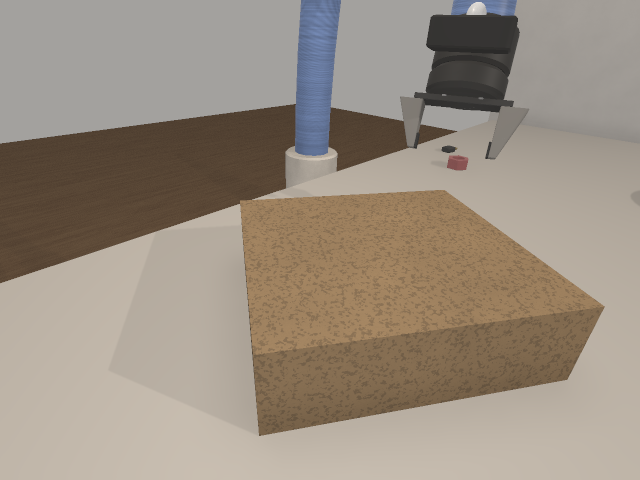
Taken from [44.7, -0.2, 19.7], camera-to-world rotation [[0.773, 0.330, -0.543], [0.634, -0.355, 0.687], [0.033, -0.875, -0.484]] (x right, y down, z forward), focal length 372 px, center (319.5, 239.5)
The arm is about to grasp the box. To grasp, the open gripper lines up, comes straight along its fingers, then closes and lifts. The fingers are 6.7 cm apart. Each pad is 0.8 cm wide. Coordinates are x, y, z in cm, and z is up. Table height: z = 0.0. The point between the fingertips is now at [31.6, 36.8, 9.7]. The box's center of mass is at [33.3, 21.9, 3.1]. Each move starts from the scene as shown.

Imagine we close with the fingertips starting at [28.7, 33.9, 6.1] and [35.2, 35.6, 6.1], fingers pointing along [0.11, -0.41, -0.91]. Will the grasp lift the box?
No.

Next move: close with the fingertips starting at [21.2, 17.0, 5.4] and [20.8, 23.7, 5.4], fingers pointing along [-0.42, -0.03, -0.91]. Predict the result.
It slips out of the fingers as they lift.

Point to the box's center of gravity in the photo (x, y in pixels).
[378, 276]

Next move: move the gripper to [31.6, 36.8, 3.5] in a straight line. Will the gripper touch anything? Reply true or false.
false
